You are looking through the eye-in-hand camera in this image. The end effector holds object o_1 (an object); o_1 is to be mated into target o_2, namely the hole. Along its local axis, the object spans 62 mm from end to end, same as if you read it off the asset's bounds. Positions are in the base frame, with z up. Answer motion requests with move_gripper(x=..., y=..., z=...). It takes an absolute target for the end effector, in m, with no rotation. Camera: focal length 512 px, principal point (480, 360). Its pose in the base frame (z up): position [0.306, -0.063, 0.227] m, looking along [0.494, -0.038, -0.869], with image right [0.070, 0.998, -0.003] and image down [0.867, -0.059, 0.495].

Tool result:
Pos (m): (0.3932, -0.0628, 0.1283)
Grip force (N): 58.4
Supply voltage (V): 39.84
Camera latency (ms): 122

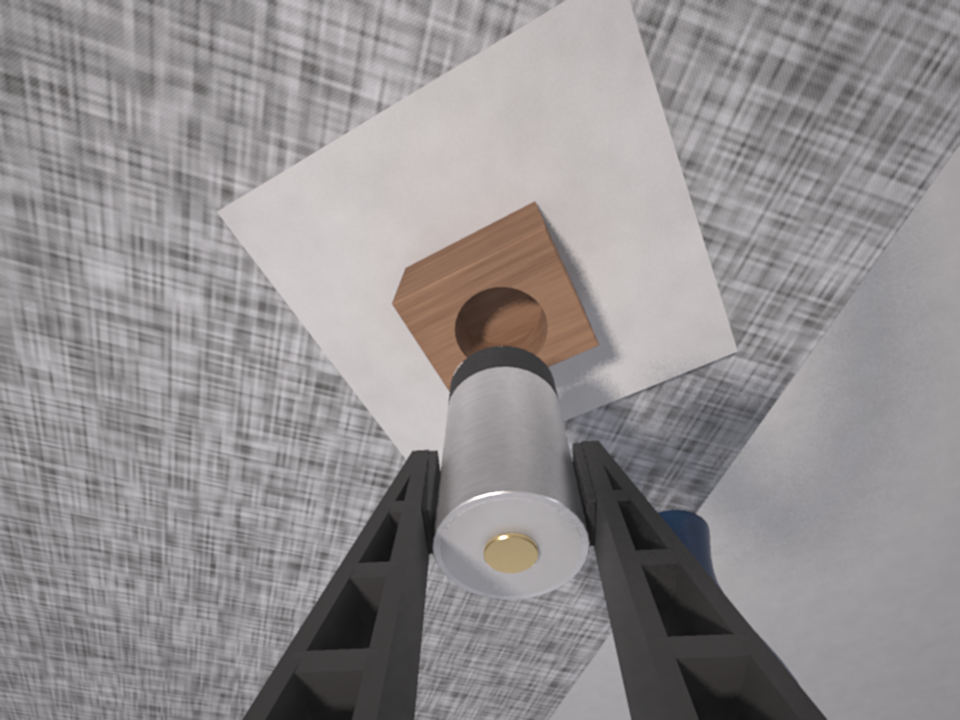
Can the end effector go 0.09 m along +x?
move_gripper(x=0.4832, y=-0.0628, z=0.1283)

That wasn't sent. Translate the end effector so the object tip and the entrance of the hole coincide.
move_gripper(x=0.3926, y=-0.0619, z=0.0867)
